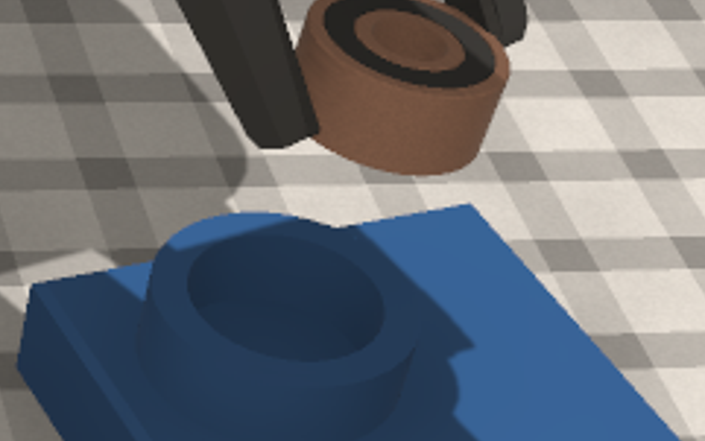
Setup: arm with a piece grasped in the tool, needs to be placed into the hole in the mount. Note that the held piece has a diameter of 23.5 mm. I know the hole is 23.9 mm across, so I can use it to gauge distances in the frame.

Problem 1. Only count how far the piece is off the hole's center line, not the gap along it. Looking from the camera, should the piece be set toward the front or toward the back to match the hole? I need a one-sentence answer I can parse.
It should be set toward the front.
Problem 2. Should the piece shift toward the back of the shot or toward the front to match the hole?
Toward the front
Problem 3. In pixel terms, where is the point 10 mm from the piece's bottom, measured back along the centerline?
(409, 41)
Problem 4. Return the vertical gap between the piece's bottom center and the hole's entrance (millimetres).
23.7
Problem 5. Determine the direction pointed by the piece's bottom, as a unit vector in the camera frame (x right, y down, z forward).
[-0.18, 0.73, 0.66]
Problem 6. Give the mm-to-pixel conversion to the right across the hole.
8.4
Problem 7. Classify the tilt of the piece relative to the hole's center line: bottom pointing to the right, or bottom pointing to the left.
Left
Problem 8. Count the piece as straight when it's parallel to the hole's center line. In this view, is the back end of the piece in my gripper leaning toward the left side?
No
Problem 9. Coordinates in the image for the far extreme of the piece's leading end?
(393, 70)
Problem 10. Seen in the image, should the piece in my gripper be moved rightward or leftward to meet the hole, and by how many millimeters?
Leftward, 5.0 mm
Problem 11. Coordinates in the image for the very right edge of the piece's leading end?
(480, 148)
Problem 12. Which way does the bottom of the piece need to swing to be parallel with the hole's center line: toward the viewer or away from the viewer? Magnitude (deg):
4° away
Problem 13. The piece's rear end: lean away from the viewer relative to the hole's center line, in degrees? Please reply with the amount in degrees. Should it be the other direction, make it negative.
4
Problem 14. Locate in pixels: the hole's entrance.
(285, 296)
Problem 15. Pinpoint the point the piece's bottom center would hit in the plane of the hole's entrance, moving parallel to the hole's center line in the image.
(333, 279)
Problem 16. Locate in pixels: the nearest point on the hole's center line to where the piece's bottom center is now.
(330, 132)
